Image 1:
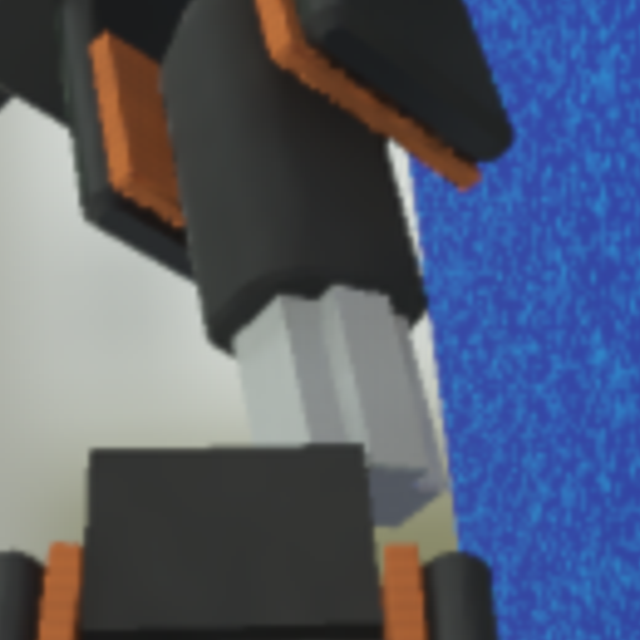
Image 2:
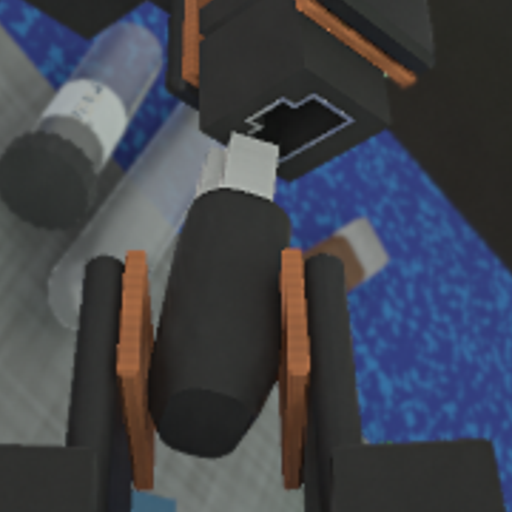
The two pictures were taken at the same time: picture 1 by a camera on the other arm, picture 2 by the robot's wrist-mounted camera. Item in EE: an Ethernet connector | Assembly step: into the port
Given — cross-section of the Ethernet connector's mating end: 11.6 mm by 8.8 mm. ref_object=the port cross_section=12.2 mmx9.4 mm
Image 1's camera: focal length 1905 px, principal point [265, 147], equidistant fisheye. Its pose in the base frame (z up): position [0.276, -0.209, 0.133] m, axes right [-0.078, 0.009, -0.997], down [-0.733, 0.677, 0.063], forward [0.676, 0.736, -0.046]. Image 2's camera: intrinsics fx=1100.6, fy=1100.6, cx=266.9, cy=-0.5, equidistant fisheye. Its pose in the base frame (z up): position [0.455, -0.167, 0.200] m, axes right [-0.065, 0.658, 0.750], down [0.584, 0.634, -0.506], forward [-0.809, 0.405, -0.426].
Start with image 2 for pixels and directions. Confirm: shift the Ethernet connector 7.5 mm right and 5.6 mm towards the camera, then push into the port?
Not yet. Tilt the Ethernet connector's rear end 6° right and 20° away from the camera, pivoting on its leading end. Twist it 30° clockwise, as seen from its rear end. Then make that move, and push it straight in.
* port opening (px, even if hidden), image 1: [228, 537]
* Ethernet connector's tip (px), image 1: [358, 504]
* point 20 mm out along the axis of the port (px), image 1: [222, 351]
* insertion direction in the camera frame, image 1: [0.04, 0.58, -0.82]
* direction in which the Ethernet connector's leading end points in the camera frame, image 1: [0.17, 0.80, -0.57]
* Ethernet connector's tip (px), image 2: [243, 170]
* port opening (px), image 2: [296, 129]
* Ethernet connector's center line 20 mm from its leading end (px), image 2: [228, 265]
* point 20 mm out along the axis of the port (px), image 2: [306, 257]
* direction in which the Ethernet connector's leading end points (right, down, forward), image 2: [0.07, -0.45, 0.89]
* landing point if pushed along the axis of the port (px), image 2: [242, 156]
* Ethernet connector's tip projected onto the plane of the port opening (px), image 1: [361, 527]
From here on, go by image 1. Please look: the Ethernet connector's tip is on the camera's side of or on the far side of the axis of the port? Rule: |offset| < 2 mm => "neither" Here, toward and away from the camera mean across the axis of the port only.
neither
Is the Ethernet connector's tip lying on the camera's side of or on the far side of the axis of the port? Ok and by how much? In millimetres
0.1 mm to the camera's side
